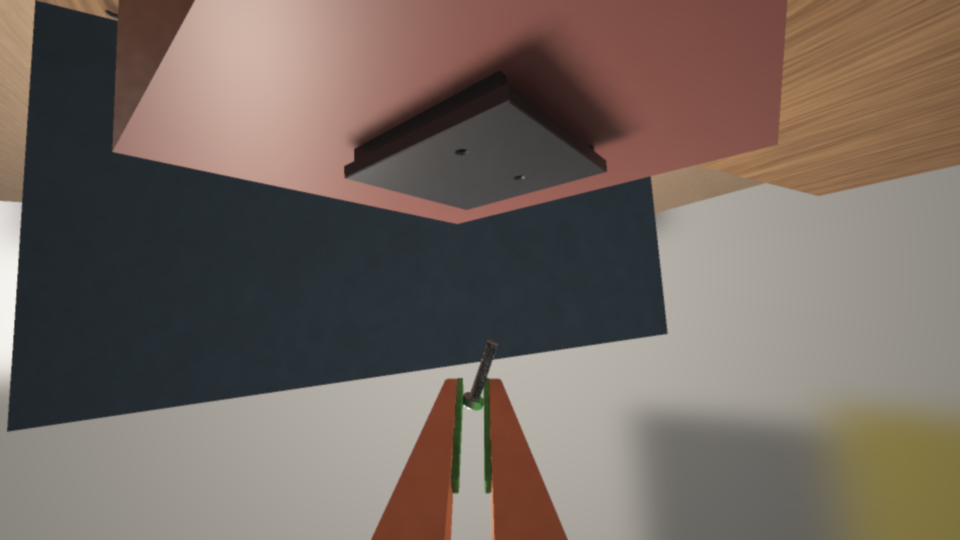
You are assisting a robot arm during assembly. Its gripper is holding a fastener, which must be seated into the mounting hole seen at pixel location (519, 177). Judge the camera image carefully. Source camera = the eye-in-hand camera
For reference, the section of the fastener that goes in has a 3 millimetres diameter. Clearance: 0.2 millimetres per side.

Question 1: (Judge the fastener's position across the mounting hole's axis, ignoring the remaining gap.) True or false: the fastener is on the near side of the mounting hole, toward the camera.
True

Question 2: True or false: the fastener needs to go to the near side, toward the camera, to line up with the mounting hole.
False

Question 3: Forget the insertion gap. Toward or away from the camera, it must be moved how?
Away from the camera

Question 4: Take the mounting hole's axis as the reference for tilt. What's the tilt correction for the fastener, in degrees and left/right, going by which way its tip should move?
22° left

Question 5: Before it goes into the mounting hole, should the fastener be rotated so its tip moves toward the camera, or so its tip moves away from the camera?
It should be rotated so its tip moves away from the camera.

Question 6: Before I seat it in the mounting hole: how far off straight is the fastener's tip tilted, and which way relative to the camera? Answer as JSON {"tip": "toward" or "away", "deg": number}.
{"tip": "toward", "deg": 7}

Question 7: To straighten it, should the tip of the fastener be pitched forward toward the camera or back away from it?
The tip should be pitched back away from the camera.

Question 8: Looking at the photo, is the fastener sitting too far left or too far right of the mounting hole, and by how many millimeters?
Too far left, 11.5 mm
